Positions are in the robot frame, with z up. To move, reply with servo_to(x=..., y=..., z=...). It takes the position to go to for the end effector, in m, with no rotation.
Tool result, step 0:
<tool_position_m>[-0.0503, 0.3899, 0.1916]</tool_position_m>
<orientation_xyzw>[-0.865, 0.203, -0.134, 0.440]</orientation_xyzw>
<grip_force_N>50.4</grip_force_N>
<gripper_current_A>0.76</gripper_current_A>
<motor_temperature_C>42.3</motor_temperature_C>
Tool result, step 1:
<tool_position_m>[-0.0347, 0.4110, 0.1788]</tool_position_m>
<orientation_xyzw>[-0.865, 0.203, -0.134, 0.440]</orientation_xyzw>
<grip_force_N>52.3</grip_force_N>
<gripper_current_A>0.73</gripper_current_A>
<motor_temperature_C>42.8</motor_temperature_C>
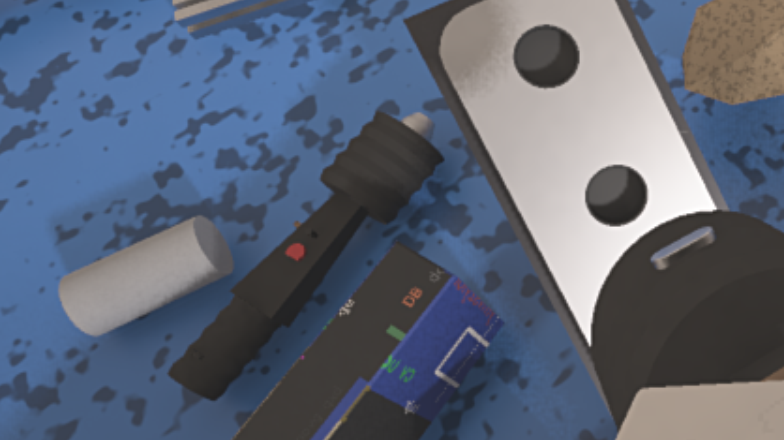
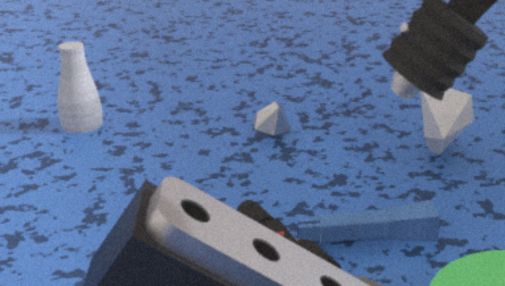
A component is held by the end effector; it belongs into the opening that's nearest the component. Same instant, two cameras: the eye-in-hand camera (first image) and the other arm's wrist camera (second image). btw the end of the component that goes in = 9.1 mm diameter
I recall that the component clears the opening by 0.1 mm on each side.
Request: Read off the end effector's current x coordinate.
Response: -0.0347 m
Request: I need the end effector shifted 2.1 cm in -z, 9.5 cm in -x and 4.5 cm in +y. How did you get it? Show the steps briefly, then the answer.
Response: Now at [-0.0347, 0.4110, 0.1788]
Move by [-0.0950, 0.0450, -0.0210]
x: -0.0347 - 0.0950 = -0.1297
y: 0.4110 + 0.0450 = 0.4560
z: 0.1788 - 0.0210 = 0.1578
Answer: servo_to(x=-0.1297, y=0.4560, z=0.1578)
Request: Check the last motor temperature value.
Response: 42.8 C
